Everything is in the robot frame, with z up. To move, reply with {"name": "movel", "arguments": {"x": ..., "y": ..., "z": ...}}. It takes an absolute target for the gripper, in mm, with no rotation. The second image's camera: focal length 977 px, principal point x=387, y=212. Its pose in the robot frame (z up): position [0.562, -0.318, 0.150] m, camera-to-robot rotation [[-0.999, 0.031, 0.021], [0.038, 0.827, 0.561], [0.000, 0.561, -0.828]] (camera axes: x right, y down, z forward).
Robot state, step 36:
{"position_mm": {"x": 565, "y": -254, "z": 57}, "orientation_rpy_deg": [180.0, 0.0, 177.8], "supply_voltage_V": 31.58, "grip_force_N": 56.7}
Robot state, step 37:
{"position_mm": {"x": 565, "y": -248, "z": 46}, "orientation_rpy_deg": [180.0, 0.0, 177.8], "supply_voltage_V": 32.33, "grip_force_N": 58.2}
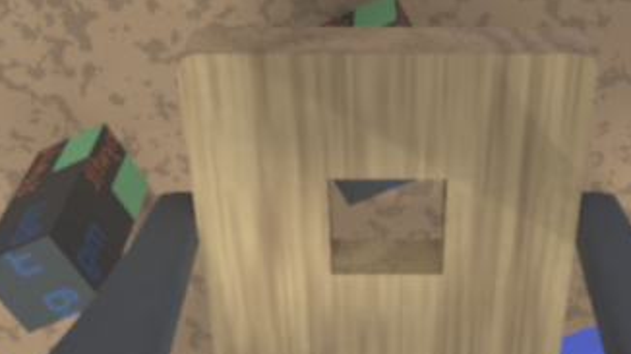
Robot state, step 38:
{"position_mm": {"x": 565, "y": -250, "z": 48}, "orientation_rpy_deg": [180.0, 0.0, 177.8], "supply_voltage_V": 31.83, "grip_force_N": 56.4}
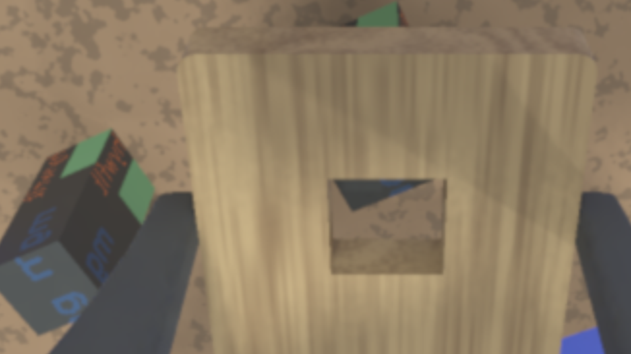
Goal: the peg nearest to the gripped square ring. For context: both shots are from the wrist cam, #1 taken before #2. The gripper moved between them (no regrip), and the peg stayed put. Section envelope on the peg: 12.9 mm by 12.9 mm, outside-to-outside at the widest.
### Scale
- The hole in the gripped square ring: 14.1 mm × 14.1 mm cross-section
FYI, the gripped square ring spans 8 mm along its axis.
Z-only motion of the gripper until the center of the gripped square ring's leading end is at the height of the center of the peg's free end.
{"name": "movel", "arguments": {"x": 565, "y": -250, "z": 44}}
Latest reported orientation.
[180.0, 0.0, 177.8]
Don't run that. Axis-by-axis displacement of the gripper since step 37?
{"x": 0, "y": -2, "z": 2}
